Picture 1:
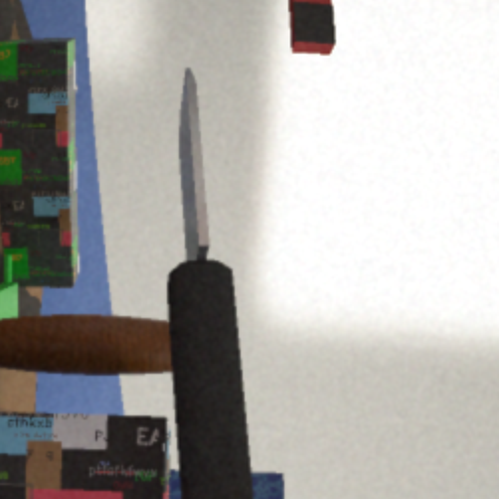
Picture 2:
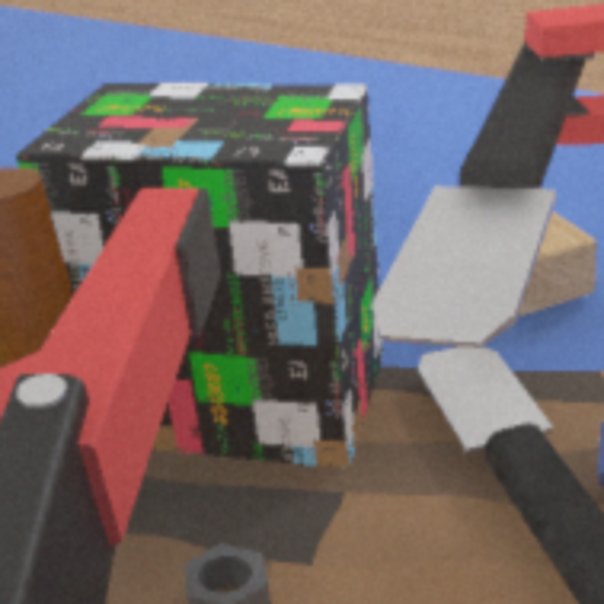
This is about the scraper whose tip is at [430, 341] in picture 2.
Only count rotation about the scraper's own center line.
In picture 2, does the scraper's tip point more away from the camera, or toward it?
Toward
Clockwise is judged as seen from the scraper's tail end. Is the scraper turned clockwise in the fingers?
Yes
